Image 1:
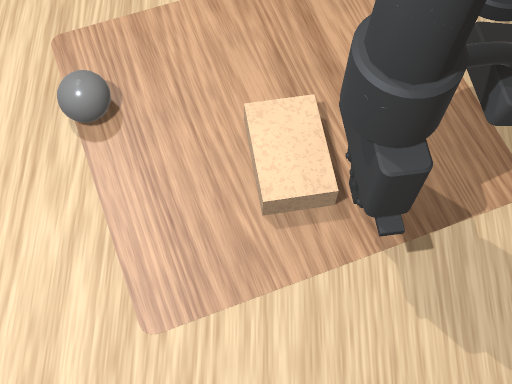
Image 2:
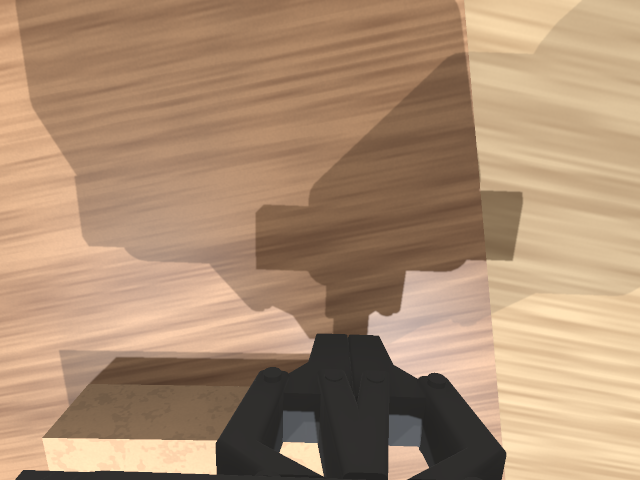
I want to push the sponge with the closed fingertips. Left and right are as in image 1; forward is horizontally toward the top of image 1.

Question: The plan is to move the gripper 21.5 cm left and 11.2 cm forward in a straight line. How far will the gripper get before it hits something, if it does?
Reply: About 1.6 cm
